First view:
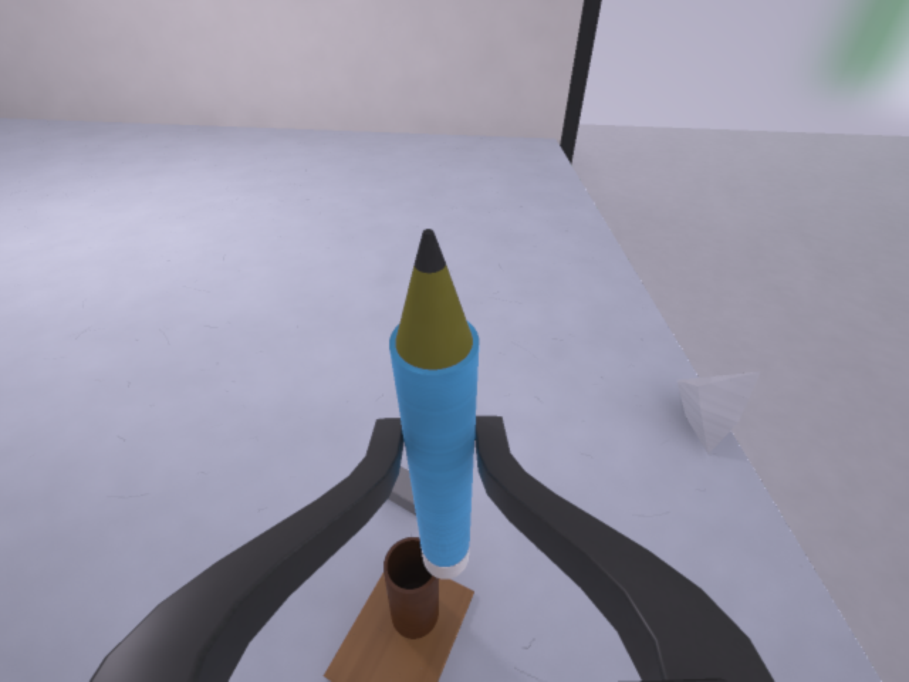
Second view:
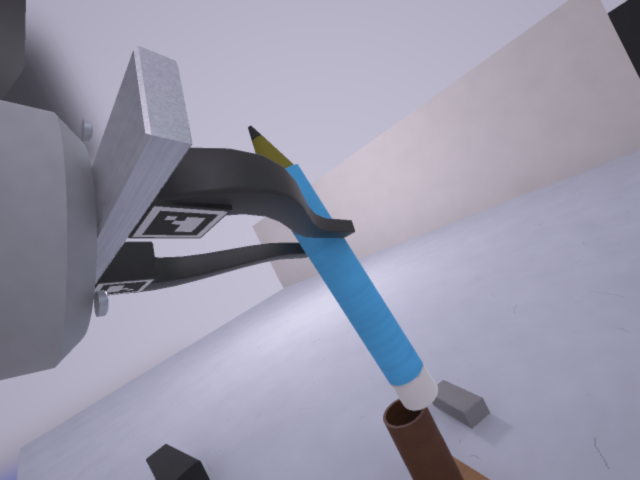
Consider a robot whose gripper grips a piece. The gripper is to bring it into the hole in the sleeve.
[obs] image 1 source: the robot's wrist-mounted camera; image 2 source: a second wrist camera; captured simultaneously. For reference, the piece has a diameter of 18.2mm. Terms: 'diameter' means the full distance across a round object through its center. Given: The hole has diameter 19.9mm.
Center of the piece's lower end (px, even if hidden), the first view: [446, 555]
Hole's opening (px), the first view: [411, 563]
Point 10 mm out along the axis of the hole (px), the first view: [410, 552]
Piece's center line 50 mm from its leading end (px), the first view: [442, 498]
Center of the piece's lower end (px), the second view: [420, 396]
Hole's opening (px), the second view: [403, 410]
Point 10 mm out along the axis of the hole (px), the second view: [394, 393]
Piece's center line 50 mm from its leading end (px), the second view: [364, 307]
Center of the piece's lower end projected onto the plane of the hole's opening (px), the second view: [429, 412]
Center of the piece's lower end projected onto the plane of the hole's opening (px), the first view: [445, 564]

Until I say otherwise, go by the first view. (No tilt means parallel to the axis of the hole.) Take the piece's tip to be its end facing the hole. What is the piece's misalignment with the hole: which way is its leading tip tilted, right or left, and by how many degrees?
Right, 2.2 degrees

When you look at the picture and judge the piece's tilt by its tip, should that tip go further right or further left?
The tip should go further left.

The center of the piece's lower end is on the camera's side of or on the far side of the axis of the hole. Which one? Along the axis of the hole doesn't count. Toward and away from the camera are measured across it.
Camera's side

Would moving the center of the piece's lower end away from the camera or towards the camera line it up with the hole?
Away

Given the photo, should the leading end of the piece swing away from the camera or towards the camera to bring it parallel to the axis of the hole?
Towards

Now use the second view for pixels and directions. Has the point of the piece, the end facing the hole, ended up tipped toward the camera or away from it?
Away from it

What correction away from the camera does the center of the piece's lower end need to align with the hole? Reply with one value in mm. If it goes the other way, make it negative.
9

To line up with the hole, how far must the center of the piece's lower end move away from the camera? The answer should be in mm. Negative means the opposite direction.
9
